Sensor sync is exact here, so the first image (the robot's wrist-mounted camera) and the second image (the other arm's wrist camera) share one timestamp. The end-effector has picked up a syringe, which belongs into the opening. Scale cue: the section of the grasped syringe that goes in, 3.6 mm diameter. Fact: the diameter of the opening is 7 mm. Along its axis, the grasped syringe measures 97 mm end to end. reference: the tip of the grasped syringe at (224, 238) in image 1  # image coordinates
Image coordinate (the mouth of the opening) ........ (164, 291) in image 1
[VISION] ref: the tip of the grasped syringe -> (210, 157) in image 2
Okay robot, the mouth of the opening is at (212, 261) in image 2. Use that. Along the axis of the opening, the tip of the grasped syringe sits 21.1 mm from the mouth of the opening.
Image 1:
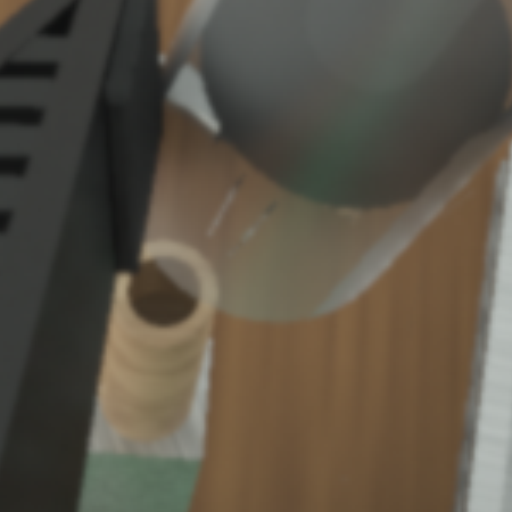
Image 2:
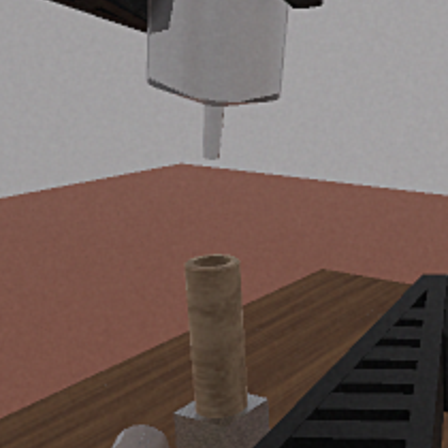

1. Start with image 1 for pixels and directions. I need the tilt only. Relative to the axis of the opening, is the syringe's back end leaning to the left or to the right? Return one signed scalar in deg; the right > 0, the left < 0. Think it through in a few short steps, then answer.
Bottom at (224, 238)
30 mm back along its center line: (333, 82)
If it were straight, that would be at (263, 69)
The difference has a component of 71.2 px to the right
At about 14.53 px/mm, that's 71.2 / 14.53 = 4.9 mm
Its back end leans asin(4.9 / 30) = 9° that way, so its bottom points to the left
Answer: 9
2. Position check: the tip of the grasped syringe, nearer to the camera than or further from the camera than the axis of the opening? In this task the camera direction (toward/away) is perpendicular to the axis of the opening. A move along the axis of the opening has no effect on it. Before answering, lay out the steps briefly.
Image 1: bottom at (224, 238), opening at (164, 291)
Image 2: bottom at (210, 157), opening at (212, 261)
Let g be the gap along the axis, d the offset away from image 1's camera, and s the offset to the right in image 1
s ≈ 4.3 mm
In image 1 it looks 4.9 mm out along the axis: 0.35 g + 0.93 d - 0.03 s = 4.9
In image 2 it looks 18.8 mm out along the axis: 0.96 g + 0.19 d - 0.21 s = 18.8
Solving: g = 21.0 mm, d = -2.5 mm
Answer: Nearer
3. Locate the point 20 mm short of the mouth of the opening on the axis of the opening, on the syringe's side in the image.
(178, 205)
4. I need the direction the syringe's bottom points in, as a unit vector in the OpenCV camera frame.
[-0.30, 0.53, 0.79]
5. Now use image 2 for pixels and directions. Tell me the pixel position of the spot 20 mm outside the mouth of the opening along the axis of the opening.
(205, 159)
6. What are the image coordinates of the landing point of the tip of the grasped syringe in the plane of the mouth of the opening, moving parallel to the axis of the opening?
(218, 268)
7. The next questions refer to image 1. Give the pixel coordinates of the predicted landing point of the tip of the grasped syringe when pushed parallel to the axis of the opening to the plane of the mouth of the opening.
(204, 326)
